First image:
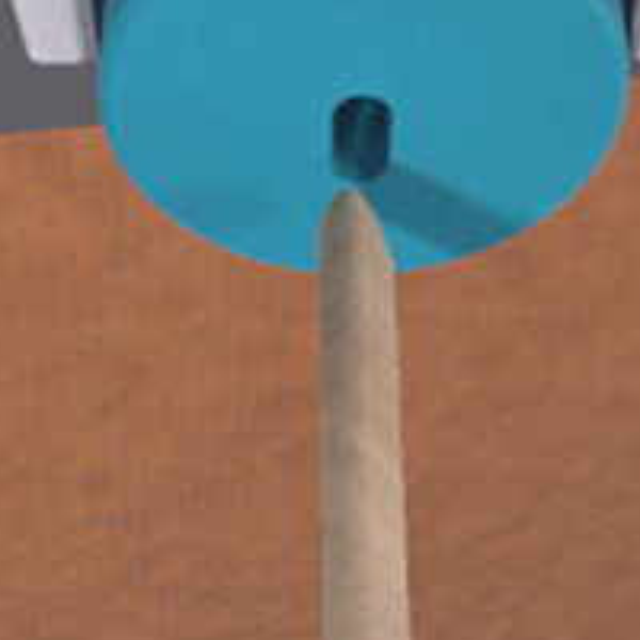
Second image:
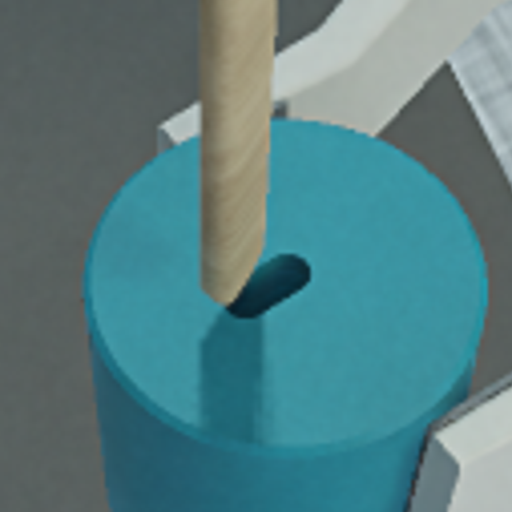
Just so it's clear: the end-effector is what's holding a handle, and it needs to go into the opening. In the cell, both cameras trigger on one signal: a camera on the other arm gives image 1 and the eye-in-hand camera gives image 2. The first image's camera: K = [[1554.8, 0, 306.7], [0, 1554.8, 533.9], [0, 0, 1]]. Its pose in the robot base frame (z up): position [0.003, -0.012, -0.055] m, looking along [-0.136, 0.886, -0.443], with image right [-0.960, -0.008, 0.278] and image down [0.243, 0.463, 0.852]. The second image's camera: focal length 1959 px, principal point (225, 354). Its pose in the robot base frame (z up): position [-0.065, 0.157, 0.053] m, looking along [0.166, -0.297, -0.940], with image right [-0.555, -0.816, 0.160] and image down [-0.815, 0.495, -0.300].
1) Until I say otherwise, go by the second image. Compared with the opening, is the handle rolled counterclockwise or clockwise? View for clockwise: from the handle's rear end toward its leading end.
Counterclockwise
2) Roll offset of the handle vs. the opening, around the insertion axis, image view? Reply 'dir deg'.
ccw 25
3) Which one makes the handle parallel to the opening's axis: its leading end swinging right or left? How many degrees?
Right, 1°
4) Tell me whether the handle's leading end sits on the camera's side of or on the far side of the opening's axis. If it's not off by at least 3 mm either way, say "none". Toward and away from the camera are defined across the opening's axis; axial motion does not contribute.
none
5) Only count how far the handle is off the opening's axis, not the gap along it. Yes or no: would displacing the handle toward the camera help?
No
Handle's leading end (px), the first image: (355, 210)
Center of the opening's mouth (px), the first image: (361, 140)
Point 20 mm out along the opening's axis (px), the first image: (365, 339)
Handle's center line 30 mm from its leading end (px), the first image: (364, 520)
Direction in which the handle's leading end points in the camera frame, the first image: [-0.01, -0.88, 0.47]
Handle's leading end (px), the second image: (231, 283)
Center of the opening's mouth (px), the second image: (266, 285)
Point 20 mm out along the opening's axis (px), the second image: (270, 173)
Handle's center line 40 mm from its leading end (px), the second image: (238, 30)
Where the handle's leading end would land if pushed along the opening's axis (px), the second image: (231, 303)
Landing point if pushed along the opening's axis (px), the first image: (354, 175)
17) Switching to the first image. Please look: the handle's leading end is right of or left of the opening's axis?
Left
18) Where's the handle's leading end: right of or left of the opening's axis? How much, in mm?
Left, 1 mm
